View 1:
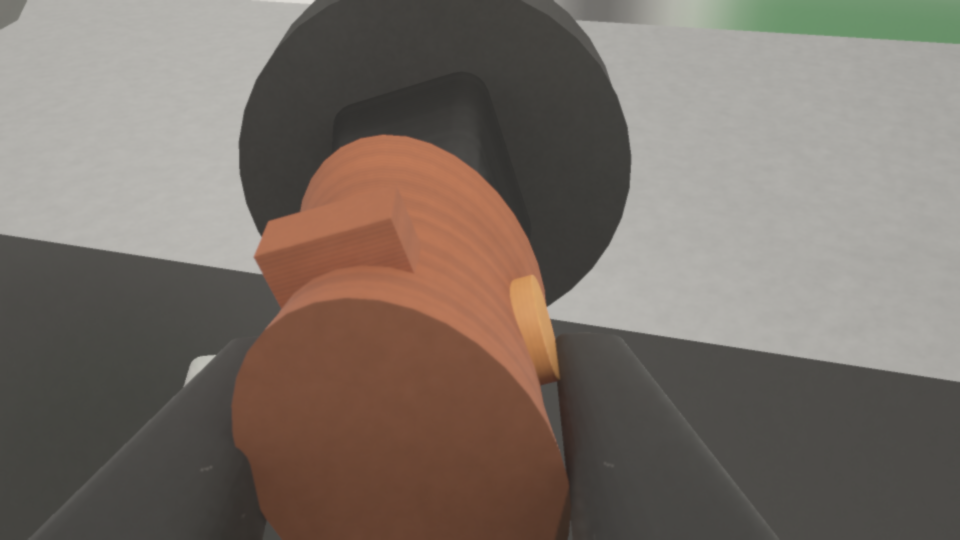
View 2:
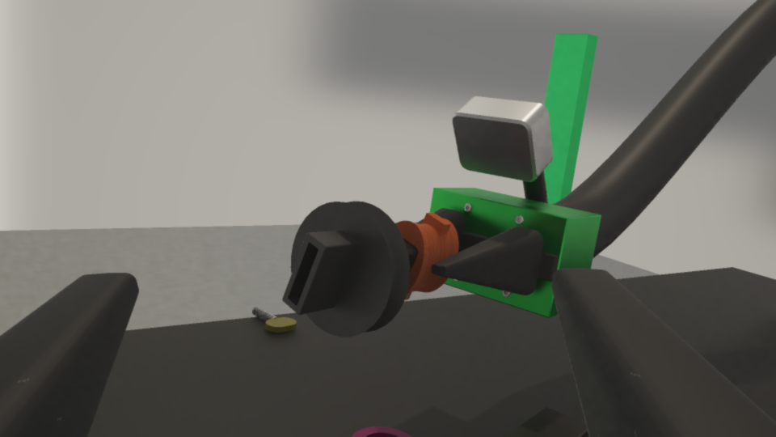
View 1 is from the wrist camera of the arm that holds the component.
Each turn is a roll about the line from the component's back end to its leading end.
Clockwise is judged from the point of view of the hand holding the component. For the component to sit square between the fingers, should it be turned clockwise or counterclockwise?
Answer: Clockwise
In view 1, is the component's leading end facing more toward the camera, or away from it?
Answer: Away
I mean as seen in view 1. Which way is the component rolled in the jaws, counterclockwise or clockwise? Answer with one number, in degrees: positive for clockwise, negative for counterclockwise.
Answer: -17
